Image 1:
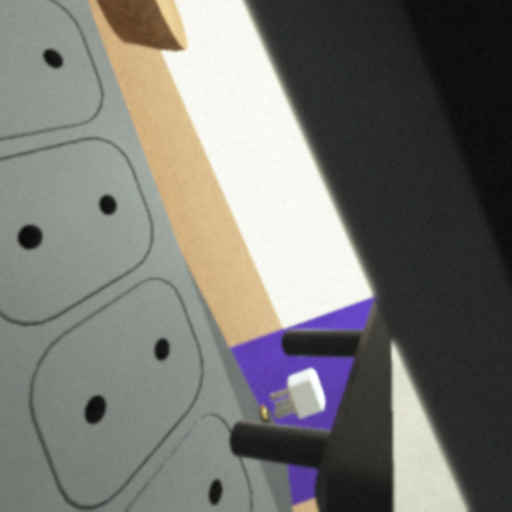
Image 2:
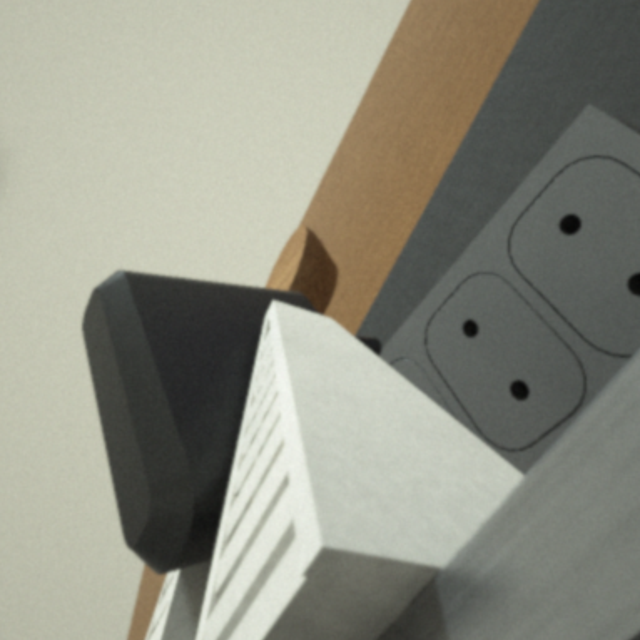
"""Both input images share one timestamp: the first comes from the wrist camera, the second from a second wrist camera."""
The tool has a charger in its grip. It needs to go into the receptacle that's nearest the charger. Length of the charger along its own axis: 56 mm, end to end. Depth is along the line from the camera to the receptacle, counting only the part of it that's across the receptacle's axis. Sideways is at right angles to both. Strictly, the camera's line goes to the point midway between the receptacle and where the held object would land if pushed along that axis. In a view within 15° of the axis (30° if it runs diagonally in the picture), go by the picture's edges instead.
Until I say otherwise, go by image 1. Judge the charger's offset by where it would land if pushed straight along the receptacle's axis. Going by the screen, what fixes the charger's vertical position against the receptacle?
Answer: Bring it higher
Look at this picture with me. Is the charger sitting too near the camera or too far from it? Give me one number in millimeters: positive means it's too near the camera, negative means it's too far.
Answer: +3.0 mm
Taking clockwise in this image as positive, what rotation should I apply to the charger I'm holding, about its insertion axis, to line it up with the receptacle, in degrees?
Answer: +8°
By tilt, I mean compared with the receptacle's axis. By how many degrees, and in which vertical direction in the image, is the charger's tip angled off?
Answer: 3° up
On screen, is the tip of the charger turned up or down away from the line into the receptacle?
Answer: up
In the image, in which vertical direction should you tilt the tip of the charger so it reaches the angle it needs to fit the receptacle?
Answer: Down
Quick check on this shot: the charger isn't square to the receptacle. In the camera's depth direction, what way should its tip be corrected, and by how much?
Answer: Away from the camera, 3°
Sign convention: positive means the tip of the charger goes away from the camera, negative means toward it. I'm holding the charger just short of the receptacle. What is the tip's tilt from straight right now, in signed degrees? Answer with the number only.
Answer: -3
